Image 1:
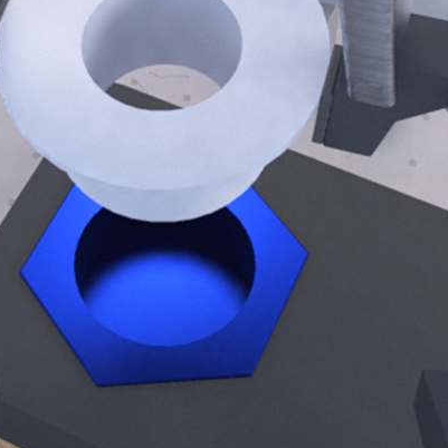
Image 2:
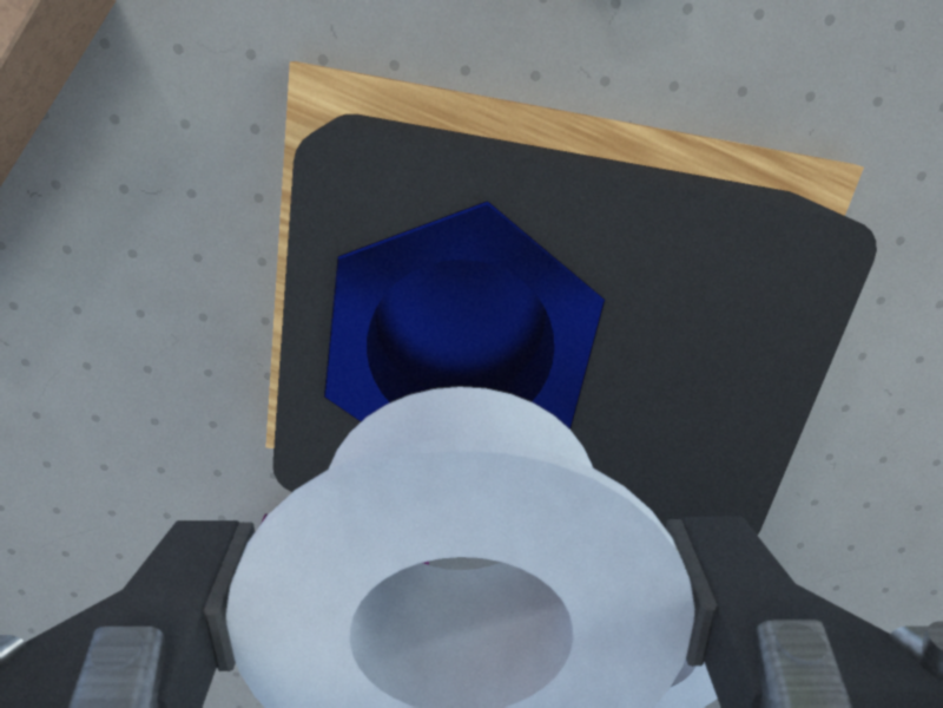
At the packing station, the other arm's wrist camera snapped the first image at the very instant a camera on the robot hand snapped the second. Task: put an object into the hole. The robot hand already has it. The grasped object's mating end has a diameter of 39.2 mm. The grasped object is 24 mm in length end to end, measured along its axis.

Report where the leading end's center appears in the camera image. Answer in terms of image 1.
[164, 123]
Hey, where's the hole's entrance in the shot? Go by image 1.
[164, 262]
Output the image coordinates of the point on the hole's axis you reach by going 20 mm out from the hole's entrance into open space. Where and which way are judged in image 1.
[164, 216]
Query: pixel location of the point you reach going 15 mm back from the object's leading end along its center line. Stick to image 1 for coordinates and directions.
[162, 75]
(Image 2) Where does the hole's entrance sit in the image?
[460, 350]
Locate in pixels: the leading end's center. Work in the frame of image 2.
[461, 504]
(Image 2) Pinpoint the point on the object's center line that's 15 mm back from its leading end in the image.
[461, 582]
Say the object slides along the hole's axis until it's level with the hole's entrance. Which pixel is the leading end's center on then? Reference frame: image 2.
[460, 353]
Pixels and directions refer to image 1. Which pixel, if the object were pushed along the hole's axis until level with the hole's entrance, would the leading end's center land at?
[163, 264]
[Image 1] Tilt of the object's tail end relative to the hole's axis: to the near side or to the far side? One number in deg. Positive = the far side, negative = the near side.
-3.3
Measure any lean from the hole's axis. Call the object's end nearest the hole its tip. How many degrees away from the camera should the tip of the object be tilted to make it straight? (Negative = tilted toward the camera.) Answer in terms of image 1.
-3.3°
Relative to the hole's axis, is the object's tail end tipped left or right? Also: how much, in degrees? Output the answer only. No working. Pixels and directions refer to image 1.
0.9° left
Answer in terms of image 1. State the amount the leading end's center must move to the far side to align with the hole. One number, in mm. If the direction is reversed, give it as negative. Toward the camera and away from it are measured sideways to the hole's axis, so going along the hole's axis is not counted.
1
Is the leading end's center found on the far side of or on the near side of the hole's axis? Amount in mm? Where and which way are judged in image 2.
1 mm to the far side
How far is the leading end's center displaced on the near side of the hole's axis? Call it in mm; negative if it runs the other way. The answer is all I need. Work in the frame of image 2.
-1
